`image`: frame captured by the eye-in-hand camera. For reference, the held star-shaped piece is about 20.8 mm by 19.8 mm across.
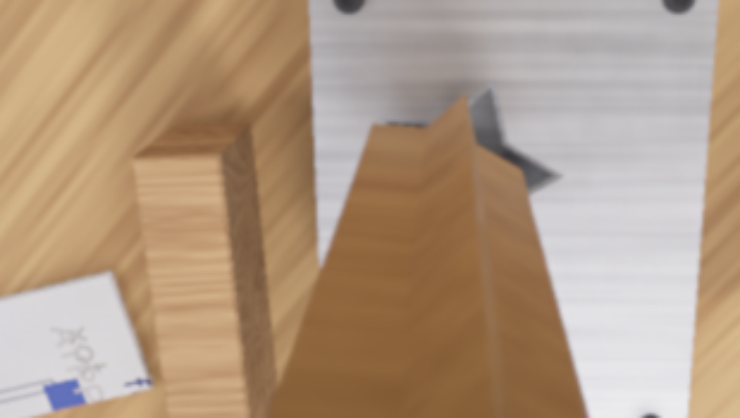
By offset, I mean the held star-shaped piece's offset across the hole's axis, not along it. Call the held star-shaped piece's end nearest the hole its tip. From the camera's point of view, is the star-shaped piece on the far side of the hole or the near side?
The near side
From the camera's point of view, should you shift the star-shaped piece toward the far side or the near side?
The far side
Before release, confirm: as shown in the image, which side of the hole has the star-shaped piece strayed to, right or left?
Left
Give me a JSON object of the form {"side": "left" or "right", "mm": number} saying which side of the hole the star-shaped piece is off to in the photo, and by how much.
{"side": "left", "mm": 3}
